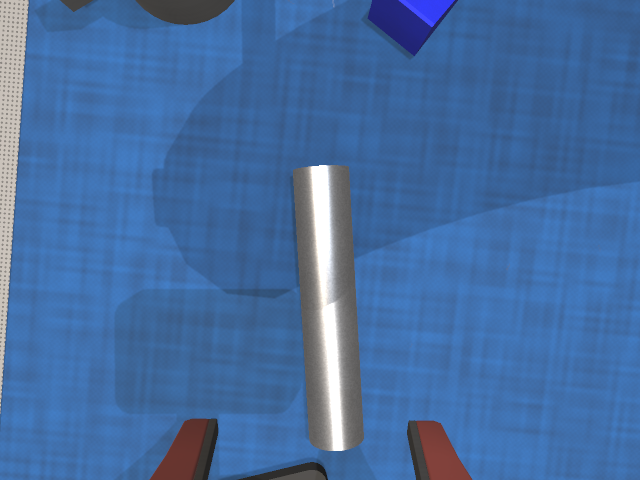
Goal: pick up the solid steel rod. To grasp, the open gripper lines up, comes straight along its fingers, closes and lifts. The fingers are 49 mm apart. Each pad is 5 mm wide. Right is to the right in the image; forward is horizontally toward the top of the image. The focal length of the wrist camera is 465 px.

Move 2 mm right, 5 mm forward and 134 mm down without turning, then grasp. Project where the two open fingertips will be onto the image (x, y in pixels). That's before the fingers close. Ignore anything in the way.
(272, 307) and (362, 308)

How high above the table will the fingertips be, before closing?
8 mm

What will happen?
It's held firmly, and lifts cleanly.

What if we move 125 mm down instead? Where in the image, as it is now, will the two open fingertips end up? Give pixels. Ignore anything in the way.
(267, 319) and (360, 320)

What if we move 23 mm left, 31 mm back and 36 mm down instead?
(172, 465) and (316, 466)

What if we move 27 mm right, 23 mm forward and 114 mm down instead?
(318, 278) and (415, 279)

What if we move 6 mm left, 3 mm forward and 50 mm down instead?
(231, 354) and (365, 356)
